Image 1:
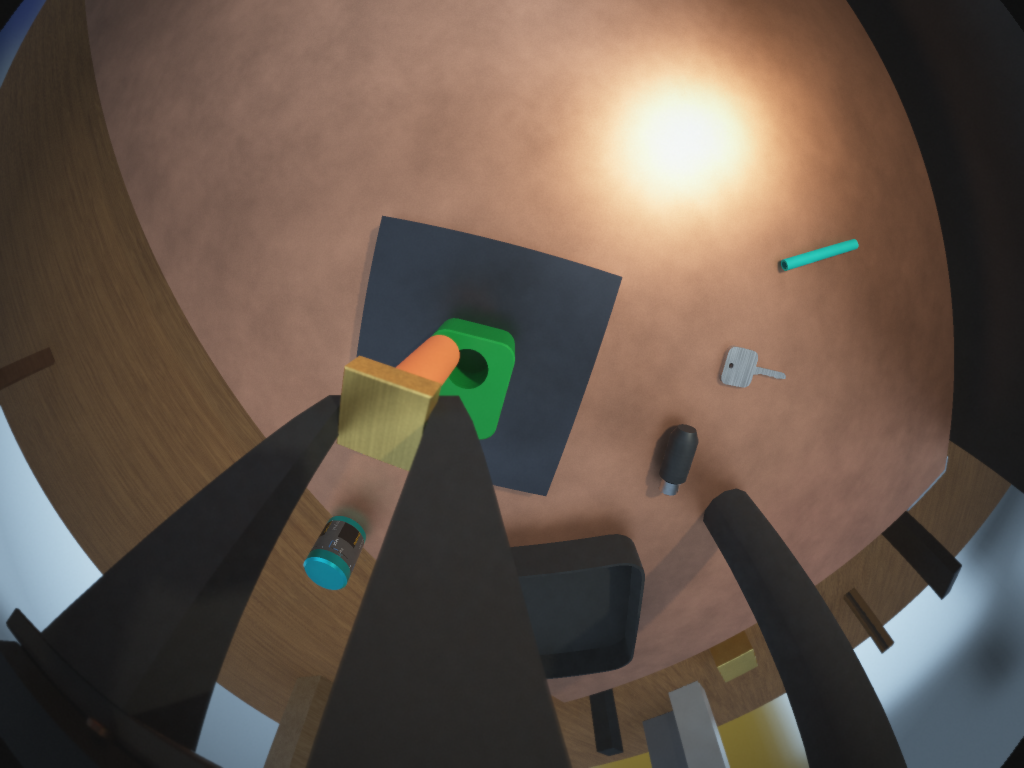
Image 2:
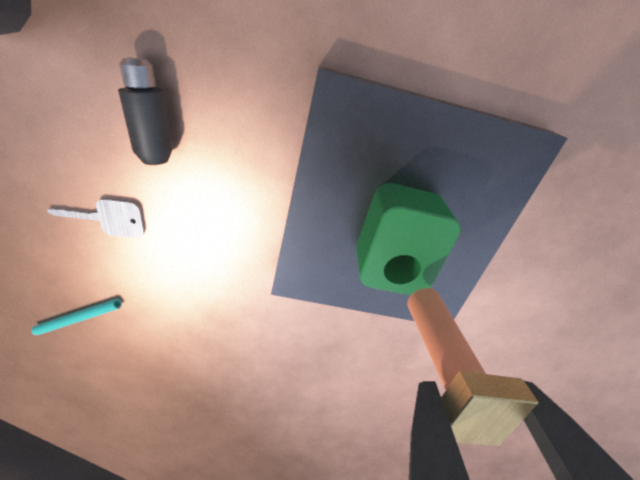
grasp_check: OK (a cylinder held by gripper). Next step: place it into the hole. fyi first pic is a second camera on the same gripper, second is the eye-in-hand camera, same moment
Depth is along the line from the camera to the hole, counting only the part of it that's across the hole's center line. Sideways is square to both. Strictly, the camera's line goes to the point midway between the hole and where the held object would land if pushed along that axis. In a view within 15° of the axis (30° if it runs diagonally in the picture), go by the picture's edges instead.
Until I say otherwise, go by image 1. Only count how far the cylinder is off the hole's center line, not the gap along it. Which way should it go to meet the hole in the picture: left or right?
Right

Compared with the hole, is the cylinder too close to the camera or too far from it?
Too close

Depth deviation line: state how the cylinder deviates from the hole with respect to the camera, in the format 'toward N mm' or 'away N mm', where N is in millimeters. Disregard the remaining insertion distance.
toward 5.1 mm

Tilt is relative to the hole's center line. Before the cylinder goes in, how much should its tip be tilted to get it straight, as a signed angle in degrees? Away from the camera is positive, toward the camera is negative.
+4°

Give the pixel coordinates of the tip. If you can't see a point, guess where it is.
[440, 354]

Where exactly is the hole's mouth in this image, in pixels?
[467, 369]

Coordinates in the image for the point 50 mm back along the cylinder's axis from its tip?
[400, 398]

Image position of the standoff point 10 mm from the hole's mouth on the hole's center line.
[464, 375]

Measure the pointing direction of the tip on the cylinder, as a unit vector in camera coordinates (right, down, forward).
[0.10, -0.37, 0.92]

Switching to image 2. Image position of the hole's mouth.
[402, 270]

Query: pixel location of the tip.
[423, 300]

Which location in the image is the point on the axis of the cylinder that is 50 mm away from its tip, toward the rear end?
[464, 380]

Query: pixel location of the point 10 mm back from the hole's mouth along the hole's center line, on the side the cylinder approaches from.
[405, 281]

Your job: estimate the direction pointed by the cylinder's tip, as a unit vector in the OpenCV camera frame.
[-0.10, -0.50, 0.86]

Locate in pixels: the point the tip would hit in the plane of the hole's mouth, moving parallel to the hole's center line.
[418, 285]

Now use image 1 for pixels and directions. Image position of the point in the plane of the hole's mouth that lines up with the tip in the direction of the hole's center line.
[445, 346]
